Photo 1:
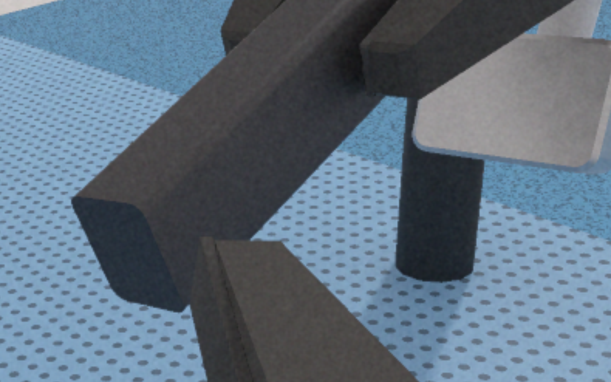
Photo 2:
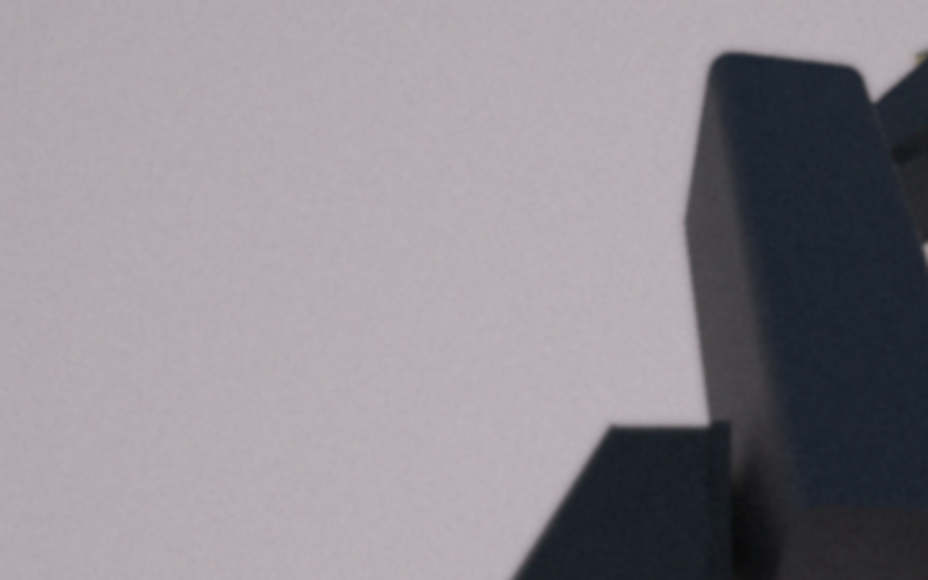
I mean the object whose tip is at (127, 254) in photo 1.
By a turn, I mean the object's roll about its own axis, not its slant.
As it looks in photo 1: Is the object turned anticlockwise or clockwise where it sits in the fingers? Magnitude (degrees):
Anticlockwise, 9 degrees
